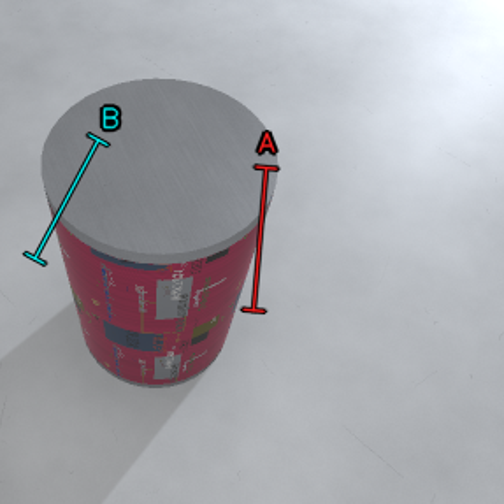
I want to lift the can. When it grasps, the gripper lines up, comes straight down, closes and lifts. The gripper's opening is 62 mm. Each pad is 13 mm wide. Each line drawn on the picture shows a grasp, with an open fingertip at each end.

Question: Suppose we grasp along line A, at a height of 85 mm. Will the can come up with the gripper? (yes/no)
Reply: no
